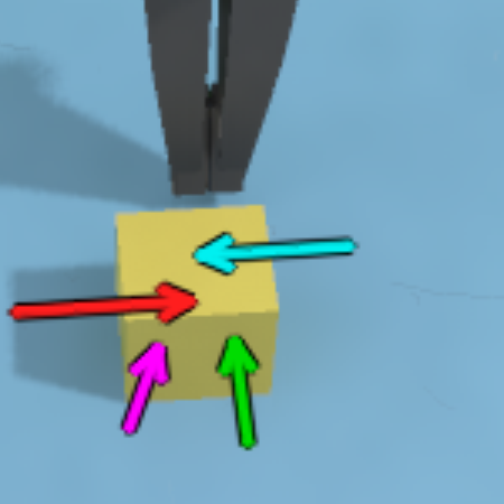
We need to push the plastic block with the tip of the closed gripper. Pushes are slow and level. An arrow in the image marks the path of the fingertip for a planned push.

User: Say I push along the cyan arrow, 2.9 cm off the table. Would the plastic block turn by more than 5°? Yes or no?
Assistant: Yes

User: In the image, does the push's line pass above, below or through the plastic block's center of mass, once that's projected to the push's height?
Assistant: Above it

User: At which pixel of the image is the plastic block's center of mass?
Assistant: (194, 305)

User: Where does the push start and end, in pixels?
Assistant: From (349, 246) to (201, 255)
